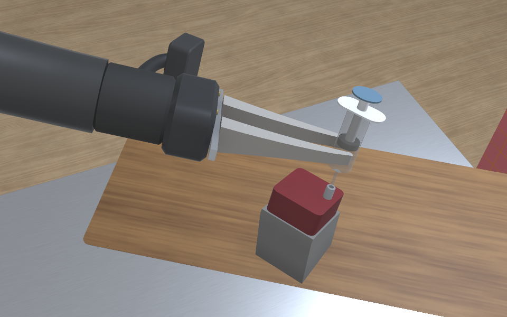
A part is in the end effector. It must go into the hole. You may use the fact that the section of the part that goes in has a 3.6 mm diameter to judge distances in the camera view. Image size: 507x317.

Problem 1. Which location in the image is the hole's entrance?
(331, 186)
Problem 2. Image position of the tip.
(332, 183)
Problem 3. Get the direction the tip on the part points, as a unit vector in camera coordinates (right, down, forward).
[-0.24, 0.81, 0.53]
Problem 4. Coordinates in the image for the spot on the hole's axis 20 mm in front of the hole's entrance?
(337, 170)
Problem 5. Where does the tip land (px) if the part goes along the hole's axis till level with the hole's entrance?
(329, 191)
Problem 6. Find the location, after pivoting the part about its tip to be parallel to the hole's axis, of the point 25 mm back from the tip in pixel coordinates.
(340, 162)
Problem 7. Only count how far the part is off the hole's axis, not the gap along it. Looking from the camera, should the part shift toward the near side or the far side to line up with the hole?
Far side
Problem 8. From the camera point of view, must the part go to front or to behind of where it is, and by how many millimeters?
To behind, 10.0 mm
